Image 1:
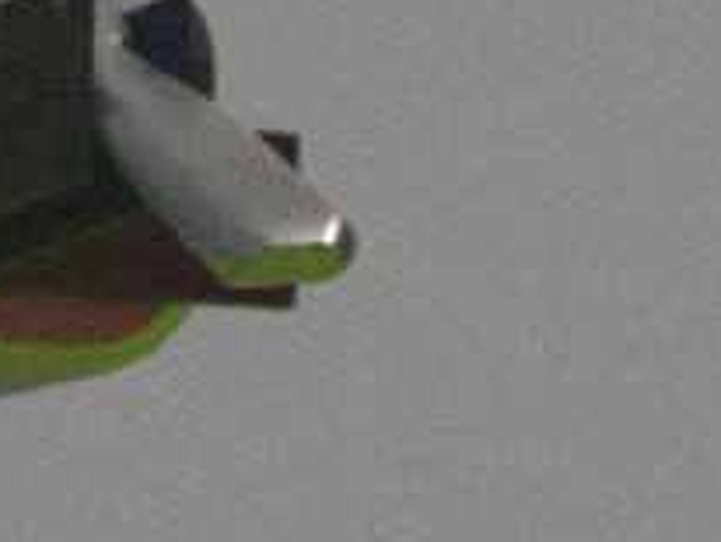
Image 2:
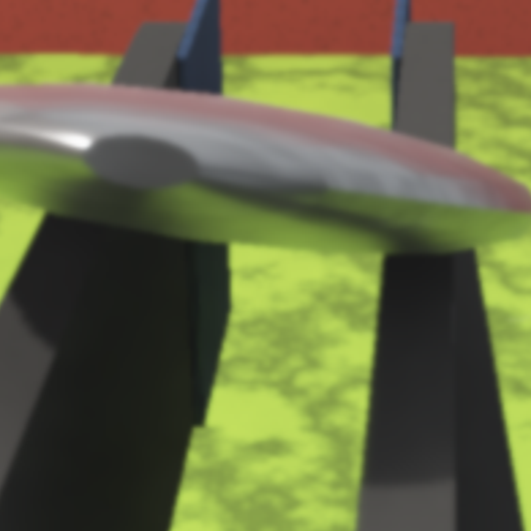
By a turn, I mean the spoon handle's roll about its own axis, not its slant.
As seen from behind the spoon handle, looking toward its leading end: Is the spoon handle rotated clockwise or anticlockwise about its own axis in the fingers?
clockwise
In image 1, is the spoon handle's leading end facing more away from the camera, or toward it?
toward
